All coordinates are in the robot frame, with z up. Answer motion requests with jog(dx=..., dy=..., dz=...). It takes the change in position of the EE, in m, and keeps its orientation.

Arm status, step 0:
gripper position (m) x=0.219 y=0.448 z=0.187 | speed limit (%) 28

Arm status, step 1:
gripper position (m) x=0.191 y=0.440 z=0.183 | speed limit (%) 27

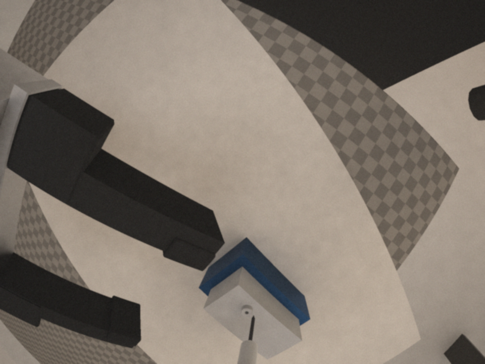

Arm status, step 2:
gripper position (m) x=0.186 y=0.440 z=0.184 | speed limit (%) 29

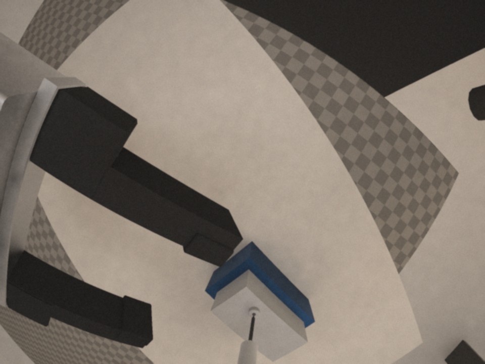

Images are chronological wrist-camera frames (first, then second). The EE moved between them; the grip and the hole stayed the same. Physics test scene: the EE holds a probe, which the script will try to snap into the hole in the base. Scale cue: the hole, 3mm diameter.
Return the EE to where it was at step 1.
jog(dx=0.005, dy=0.000, dz=-0.001)
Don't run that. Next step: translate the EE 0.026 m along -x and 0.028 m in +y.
jog(dx=-0.026, dy=0.028, dz=0.000)
